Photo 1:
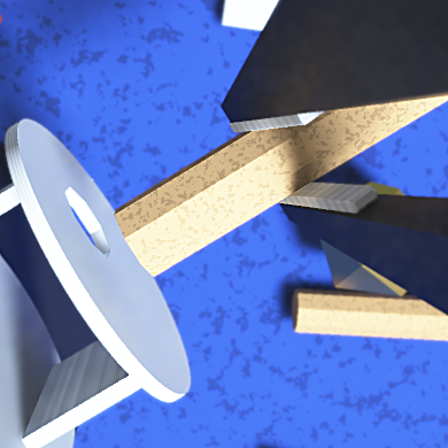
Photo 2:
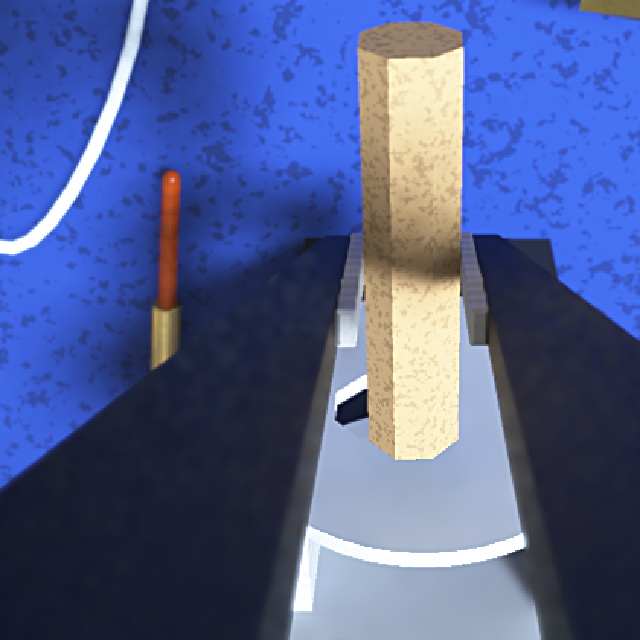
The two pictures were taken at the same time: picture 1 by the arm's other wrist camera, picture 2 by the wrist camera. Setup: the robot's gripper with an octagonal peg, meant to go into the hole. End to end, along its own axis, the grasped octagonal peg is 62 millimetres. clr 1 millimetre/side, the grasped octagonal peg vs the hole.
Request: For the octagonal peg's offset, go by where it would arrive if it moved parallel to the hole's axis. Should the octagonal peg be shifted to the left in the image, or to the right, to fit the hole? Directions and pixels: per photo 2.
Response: It should be shifted to the left.
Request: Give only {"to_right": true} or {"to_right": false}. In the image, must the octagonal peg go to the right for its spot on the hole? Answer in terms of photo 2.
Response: {"to_right": false}
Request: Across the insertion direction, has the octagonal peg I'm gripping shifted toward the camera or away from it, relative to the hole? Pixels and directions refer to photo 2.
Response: It has shifted toward the camera.
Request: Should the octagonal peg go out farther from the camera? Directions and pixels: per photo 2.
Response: Yes
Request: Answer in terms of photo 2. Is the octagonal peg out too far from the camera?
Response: No
